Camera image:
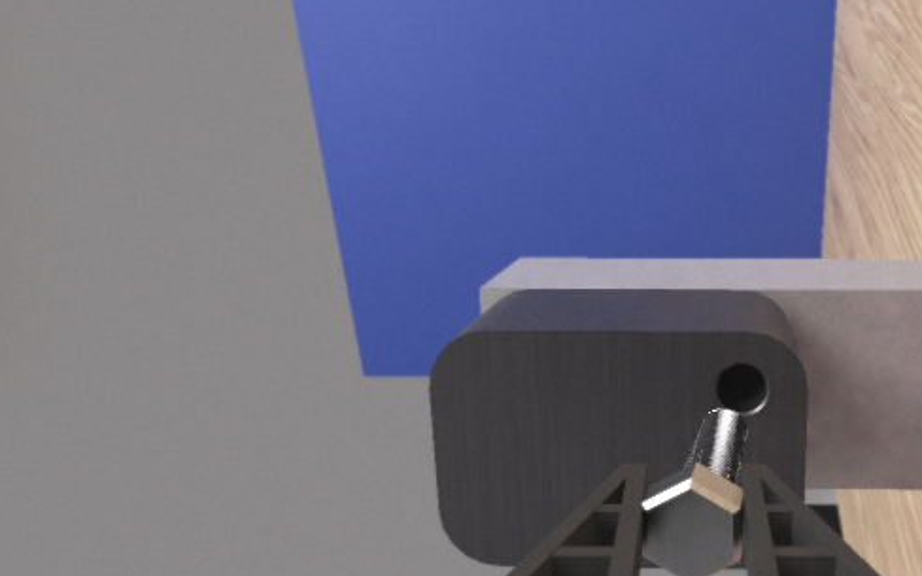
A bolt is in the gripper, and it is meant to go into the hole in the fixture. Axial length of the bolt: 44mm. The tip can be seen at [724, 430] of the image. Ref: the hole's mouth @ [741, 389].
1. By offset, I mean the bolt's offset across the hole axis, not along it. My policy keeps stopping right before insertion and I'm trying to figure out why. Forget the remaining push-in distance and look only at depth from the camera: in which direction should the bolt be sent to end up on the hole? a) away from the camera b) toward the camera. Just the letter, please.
b
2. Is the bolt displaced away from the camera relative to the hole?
Yes
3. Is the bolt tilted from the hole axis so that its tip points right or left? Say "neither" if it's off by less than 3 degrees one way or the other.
right
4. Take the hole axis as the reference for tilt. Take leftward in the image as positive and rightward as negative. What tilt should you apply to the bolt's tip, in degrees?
6°
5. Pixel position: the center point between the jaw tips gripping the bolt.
[693, 482]
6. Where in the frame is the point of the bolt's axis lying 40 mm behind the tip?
[693, 523]
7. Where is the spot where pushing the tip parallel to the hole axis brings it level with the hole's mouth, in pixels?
[724, 418]
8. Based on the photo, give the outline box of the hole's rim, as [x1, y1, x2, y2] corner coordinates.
[716, 365, 766, 413]
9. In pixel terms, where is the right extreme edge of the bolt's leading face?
[747, 429]
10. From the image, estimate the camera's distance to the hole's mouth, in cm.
17.3 cm
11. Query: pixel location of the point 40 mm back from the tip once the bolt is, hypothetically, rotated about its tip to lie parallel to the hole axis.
[725, 524]
